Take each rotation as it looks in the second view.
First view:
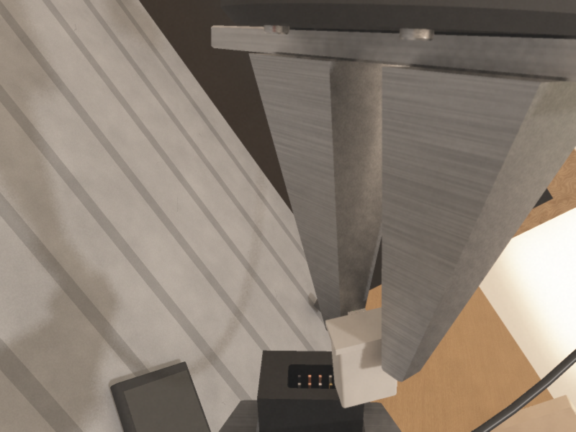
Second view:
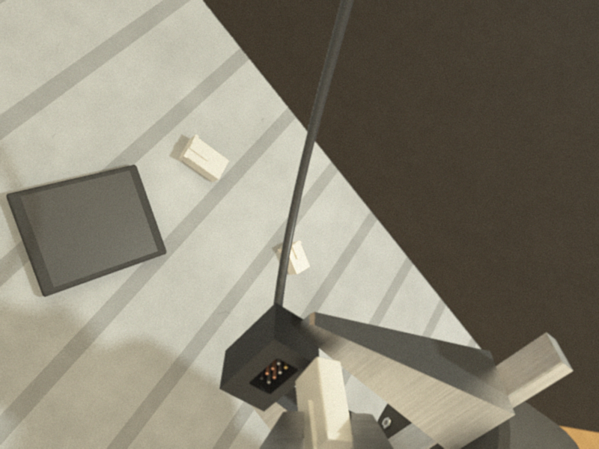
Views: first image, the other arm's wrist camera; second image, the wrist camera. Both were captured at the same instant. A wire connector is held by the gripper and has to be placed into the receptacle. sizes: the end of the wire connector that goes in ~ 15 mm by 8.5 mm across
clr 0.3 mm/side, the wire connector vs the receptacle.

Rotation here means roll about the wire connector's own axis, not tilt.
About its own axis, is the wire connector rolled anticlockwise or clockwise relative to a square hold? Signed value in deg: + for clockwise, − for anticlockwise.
28
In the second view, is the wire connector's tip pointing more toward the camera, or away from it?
away
